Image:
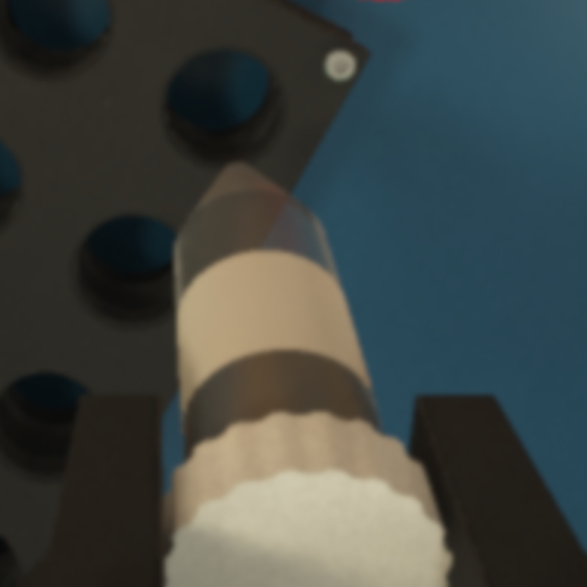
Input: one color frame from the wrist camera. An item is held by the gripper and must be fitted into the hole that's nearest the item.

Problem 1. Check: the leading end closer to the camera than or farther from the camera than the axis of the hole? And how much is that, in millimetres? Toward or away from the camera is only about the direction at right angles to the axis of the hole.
4 mm farther
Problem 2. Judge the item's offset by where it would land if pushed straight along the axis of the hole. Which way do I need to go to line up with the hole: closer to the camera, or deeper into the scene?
Closer to the camera.
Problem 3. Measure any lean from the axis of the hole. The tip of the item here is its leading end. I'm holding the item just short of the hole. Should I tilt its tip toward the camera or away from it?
Away from the camera.
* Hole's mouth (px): [223, 108]
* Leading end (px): [237, 176]
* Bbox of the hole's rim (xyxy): [164, 51, 282, 165]
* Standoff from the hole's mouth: 31 mm
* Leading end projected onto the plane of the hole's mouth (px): [225, 127]
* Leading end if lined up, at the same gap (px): [235, 155]
